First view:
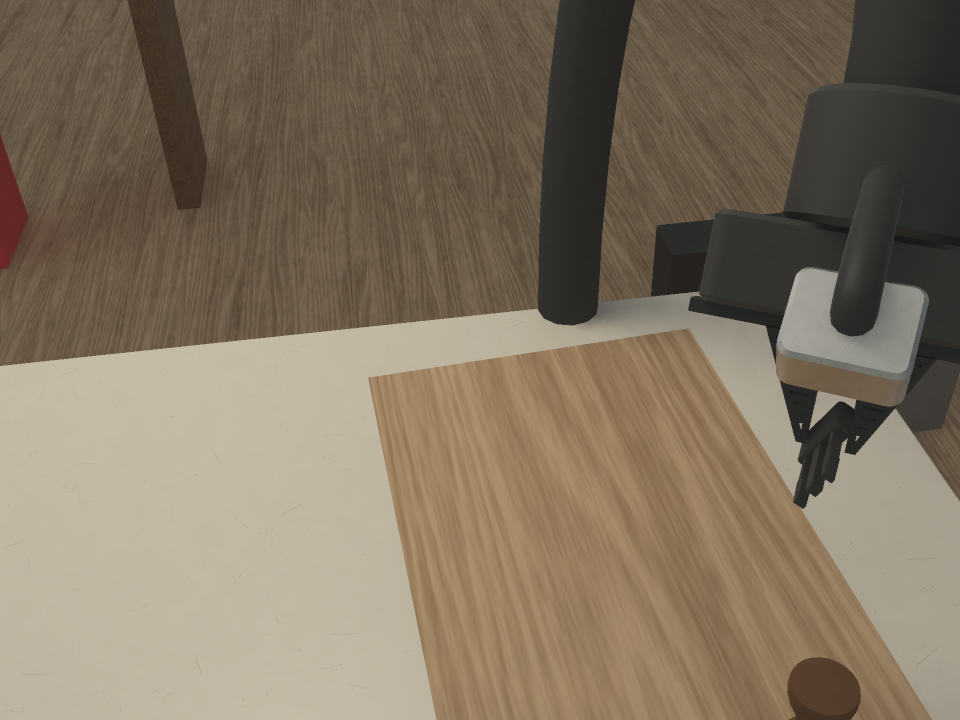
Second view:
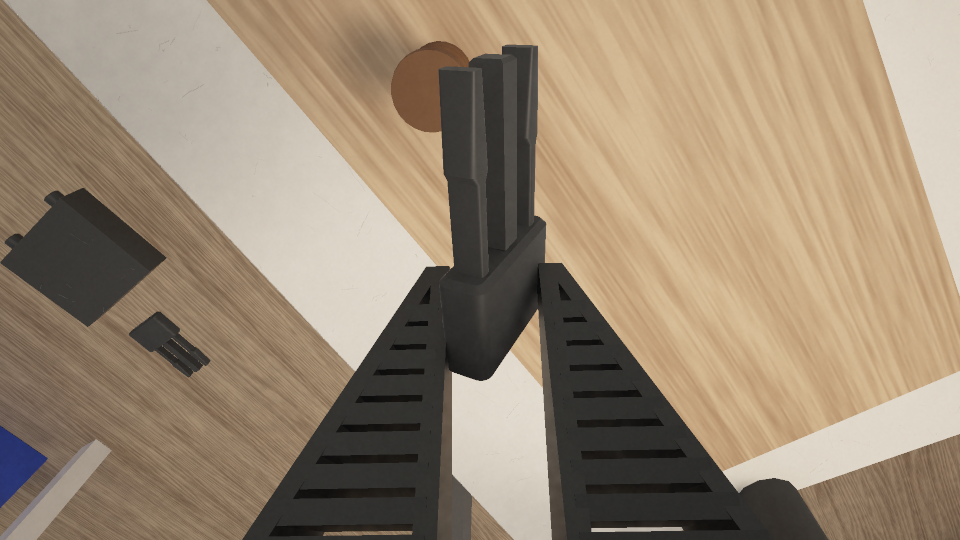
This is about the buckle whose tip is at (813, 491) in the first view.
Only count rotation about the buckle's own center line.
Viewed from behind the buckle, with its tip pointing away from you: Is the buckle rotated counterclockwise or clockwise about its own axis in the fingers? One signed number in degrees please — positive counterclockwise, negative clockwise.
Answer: +27
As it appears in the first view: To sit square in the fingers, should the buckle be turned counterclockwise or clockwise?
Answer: Counterclockwise
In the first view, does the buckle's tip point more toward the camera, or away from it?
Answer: Toward
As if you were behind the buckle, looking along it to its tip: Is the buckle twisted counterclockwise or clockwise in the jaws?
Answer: Counterclockwise
